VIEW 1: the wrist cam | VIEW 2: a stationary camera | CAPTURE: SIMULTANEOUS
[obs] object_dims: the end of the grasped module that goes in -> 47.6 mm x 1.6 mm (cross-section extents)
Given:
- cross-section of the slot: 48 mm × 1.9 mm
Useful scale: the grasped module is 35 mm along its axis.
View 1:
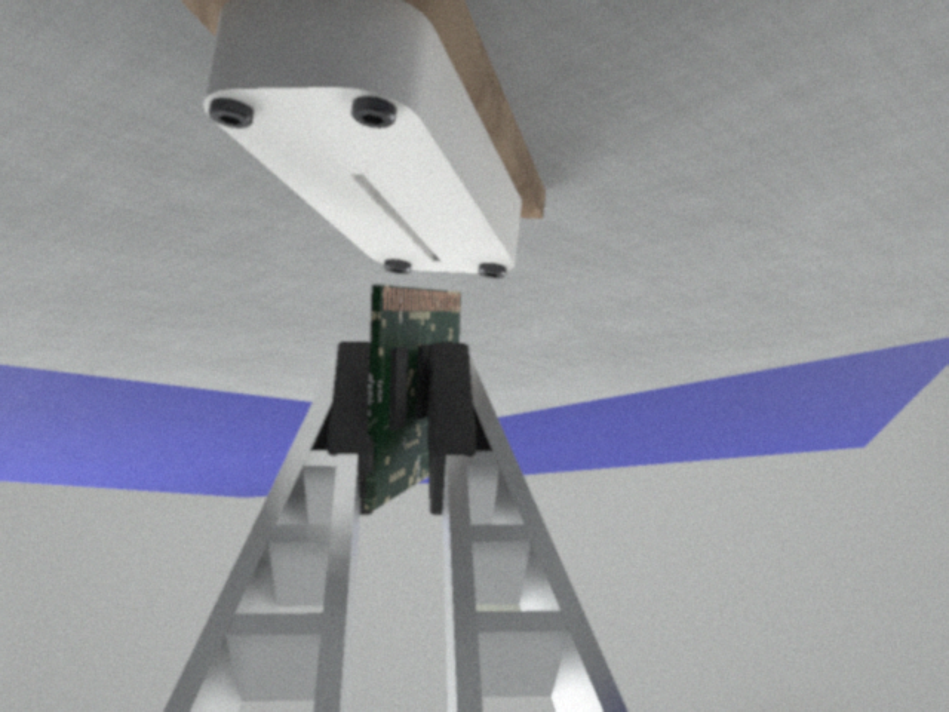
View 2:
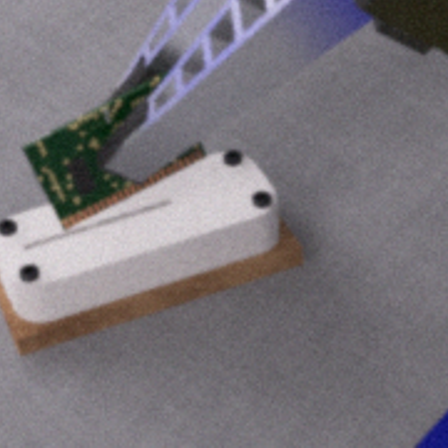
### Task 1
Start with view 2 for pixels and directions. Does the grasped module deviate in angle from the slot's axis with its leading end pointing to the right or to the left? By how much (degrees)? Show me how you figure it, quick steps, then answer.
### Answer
Leading end at (135, 192)
30 mm back along its center line: (102, 121)
If it were straight, that would be at (125, 110)
The difference has a component of 24.4 px to the left
At about 3.49 px/mm, that's 24.4 / 3.49 = 7.0 mm
Its back end leans asin(7.0 / 30) = 13° that way, so its leading end points to the right
Final answer: 13° right
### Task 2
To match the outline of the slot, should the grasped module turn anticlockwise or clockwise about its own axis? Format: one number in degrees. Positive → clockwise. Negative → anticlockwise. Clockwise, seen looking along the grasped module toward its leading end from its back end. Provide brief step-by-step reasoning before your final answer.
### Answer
Across its leading end, its midline runs from (64, 229) to (205, 156)
Matched to the slot, that would run from (65, 230) to (204, 155)
So it's rolled about 1° clockwise
Final answer: -1
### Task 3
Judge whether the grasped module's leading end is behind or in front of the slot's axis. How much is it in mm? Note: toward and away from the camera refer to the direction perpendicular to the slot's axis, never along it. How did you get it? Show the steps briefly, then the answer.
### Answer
View 2: leading end at (135, 192), slot at (99, 224)
View 1: leading end at (423, 288), slot at (402, 224)
Let g be the gap along the axis, d the offset away from view 2's camera, and s the offset to the right in view 2
s ≈ 11.9 mm
In view 2 it looks 7.5 mm out along the axis: 0.77 g + 0.64 d - 0.01 s = 7.5
In view 1 it looks 5.2 mm across the axis (right is positive): -0.99 d - 0.1 s = 5.2
Solving: g = 15.3 mm, d = -6.5 mm
Final answer: 6.5 mm in front
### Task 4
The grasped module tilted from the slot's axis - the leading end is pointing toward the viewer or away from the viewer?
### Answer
away
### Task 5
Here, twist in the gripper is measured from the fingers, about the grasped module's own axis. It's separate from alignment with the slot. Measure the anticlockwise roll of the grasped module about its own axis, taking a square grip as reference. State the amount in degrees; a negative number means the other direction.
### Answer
19
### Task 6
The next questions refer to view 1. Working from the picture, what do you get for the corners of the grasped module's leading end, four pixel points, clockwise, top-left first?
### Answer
(372, 283), (382, 284), (460, 291), (453, 291)
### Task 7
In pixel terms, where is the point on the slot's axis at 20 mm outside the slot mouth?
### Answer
(388, 323)
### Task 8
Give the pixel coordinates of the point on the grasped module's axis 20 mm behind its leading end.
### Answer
(419, 399)
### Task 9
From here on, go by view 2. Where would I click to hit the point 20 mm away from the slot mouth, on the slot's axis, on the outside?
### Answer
(91, 171)
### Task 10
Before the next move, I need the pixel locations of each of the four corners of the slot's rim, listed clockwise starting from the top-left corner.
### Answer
(23, 245), (171, 199), (173, 203), (25, 249)
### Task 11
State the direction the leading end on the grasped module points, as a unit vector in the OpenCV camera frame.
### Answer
[0.35, 0.78, 0.52]
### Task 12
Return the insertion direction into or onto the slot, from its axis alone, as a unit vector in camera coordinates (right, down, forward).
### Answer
[0.13, 0.88, 0.47]
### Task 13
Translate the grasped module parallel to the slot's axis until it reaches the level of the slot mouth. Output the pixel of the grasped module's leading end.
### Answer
(140, 233)
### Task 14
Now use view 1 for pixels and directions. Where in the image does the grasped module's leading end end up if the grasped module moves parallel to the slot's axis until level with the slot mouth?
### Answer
(433, 207)
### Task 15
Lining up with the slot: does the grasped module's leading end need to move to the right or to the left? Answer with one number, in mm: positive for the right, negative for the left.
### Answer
-5.4
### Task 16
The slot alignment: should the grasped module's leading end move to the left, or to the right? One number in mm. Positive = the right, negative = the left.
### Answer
-5.4
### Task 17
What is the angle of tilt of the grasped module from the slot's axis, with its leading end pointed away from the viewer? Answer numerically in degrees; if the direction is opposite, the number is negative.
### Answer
-13
